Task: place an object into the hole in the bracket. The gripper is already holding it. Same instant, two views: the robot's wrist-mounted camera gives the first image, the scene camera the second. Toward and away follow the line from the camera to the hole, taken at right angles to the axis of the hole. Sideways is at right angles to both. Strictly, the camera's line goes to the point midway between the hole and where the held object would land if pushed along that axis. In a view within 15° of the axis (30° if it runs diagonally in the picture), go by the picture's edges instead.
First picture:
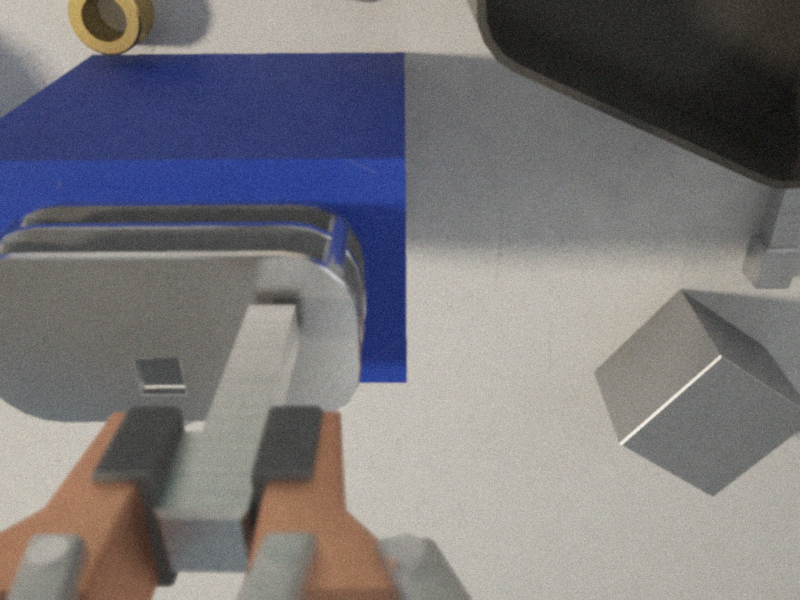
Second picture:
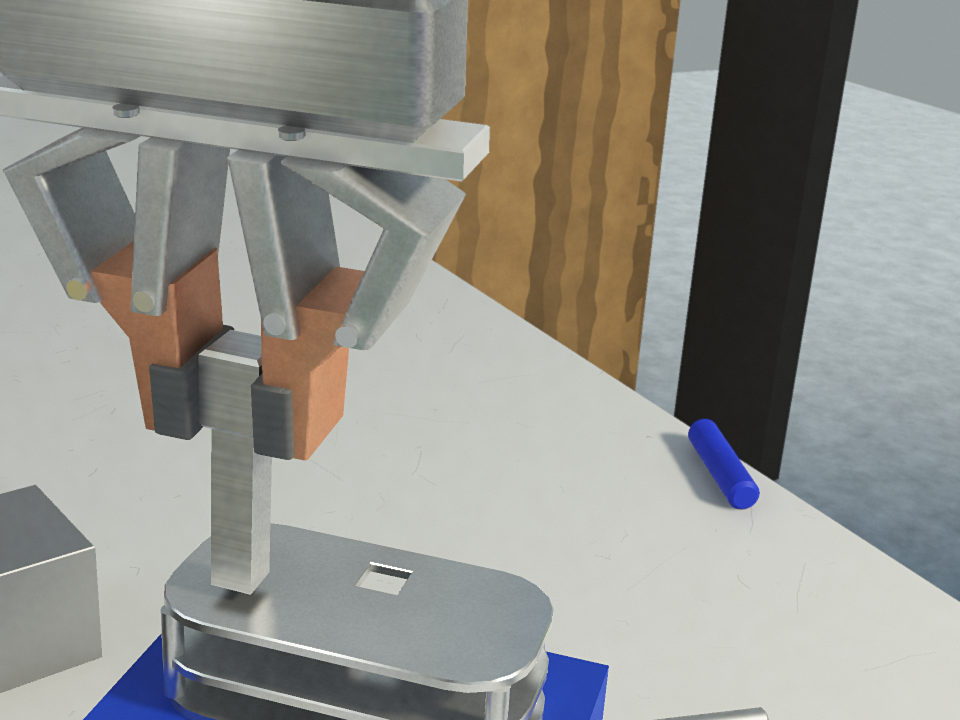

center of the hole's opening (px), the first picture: [160, 377]
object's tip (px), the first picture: [274, 324]
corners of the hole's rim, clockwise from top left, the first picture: [133, 359], [178, 359], [186, 394], [142, 394]
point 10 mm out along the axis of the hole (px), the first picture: [147, 405]
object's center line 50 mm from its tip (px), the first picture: [219, 503]
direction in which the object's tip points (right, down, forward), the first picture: [0.02, -0.53, 0.85]
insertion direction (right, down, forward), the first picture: [0.00, -0.53, 0.85]
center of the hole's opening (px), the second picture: [383, 578]
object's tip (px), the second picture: [240, 578]
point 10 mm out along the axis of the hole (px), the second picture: [384, 541]
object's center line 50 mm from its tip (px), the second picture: [242, 380]
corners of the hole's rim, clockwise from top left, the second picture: [370, 562], [411, 571], [396, 594], [354, 585]
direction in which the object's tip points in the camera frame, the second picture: [-0.08, 0.91, 0.41]
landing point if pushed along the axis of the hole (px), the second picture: [240, 589]
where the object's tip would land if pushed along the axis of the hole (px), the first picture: [276, 316]
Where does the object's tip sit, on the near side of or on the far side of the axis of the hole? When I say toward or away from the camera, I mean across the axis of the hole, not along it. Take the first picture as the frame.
near side
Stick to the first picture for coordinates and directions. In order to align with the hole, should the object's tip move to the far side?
yes
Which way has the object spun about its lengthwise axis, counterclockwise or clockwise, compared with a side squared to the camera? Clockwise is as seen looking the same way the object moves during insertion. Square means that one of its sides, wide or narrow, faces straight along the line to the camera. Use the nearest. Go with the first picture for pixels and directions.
counterclockwise
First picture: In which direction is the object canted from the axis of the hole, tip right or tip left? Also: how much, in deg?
right, 1°
